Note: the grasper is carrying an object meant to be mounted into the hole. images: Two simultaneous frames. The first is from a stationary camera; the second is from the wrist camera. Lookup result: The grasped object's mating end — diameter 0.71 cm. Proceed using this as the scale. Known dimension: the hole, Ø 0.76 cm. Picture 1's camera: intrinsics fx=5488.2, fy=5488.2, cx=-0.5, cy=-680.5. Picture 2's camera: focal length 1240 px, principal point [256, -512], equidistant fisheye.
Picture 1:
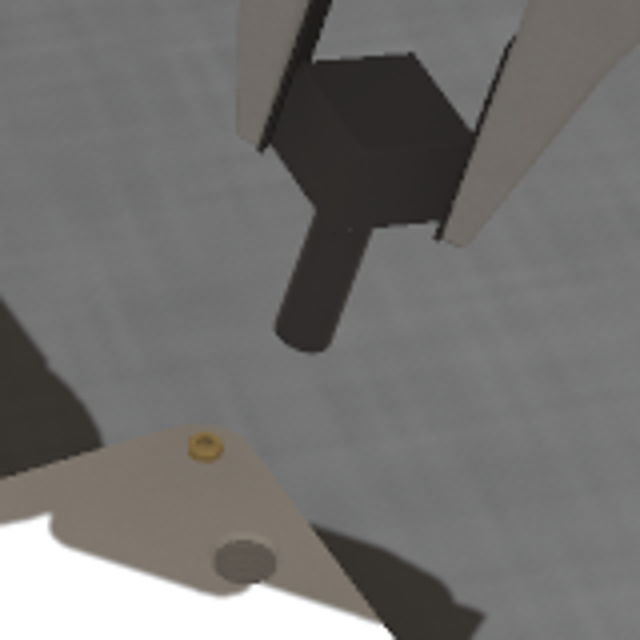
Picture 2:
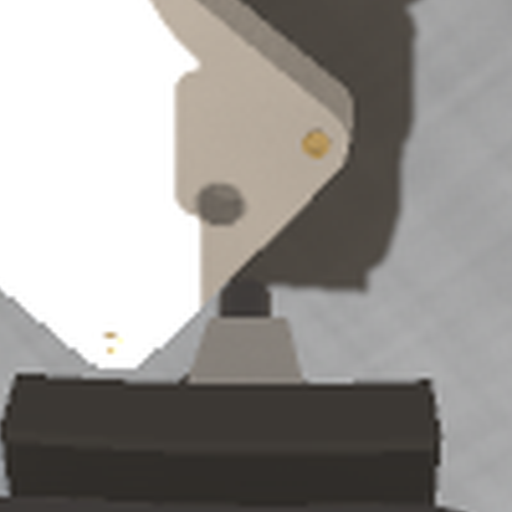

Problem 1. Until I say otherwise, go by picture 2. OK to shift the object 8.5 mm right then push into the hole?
Not yet. That move goes the wrong way. Swing the object's back end 10° left and 9° toward the camera, pivoting on its leading end. Shift the object 8.5 mm left. Then push it straight in.
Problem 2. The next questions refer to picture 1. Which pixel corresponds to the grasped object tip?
[302, 332]
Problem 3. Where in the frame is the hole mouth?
[245, 558]
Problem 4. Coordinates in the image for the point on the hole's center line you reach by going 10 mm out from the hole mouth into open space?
[248, 494]
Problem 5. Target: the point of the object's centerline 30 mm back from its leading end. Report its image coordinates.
[376, 133]
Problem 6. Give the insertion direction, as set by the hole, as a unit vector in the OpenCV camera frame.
[-0.02, 0.86, 0.50]
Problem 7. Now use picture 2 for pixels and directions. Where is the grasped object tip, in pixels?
[245, 298]
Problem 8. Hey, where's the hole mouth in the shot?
[219, 206]
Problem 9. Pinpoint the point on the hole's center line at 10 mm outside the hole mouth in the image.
[209, 228]
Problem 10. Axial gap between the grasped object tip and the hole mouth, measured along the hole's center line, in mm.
29.3 mm
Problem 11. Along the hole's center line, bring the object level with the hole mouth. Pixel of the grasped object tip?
[270, 224]
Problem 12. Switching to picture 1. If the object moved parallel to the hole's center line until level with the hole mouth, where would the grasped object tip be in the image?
[291, 522]
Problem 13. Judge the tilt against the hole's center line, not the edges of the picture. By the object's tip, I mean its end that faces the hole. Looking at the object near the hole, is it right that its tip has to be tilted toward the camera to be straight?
No
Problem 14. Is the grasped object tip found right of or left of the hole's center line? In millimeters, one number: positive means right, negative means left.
5.3
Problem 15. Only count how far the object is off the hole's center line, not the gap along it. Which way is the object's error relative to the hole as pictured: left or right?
Right
